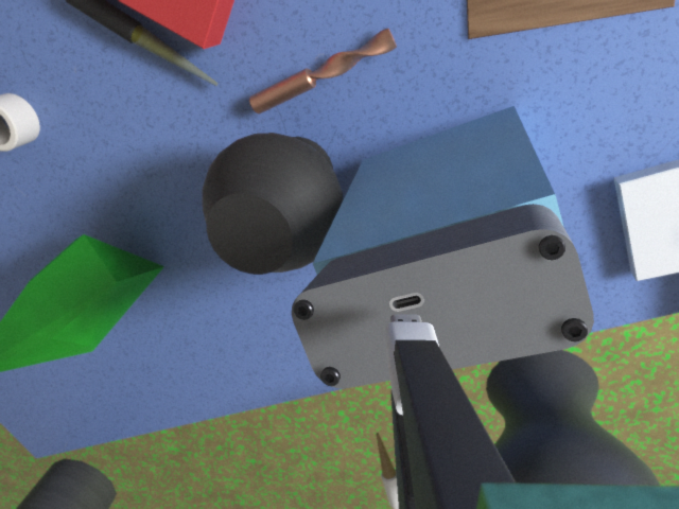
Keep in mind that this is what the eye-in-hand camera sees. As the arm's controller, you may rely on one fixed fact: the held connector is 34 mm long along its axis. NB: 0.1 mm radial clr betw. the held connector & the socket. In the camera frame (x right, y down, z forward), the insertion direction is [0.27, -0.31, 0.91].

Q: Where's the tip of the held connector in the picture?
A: (405, 317)

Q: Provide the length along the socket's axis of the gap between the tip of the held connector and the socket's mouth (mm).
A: 8.1 mm

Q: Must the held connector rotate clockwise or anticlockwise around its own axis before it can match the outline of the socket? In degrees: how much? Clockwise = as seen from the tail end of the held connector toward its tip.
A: Anticlockwise, 23°

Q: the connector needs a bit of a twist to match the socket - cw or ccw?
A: ccw

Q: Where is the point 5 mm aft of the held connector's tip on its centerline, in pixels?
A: (407, 328)

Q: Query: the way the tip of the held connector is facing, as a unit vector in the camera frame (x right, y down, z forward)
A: [0.00, -0.43, 0.90]

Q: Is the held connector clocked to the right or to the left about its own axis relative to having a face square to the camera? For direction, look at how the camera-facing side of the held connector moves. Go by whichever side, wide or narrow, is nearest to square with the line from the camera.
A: Right

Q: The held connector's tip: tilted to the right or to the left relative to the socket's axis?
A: Left

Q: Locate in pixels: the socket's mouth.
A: (406, 302)

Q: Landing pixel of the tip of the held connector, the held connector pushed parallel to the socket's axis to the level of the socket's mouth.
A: (409, 306)

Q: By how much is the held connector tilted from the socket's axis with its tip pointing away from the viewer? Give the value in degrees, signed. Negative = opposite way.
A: -2

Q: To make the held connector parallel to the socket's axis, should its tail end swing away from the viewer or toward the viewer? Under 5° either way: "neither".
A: neither

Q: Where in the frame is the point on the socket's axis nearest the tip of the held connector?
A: (402, 313)

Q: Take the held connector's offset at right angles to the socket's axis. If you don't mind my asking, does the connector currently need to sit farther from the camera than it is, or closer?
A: closer

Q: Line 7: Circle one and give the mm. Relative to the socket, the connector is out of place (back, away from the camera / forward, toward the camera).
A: Back, away from the camera, 0.8 mm

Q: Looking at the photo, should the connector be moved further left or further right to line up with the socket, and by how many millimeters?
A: Further left, 1.2 mm

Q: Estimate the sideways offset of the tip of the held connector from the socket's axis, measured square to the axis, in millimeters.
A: 1.4 mm
